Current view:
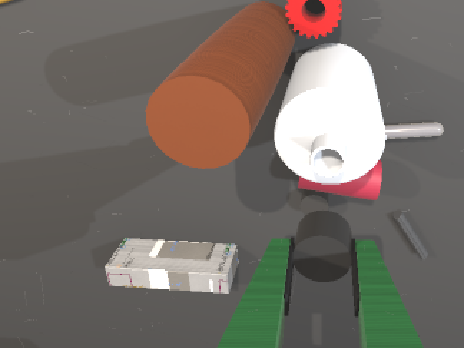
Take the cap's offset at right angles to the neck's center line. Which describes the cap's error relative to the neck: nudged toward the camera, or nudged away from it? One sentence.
It's nudged away from the camera.
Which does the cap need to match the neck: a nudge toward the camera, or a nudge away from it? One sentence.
It needs a nudge toward the camera.
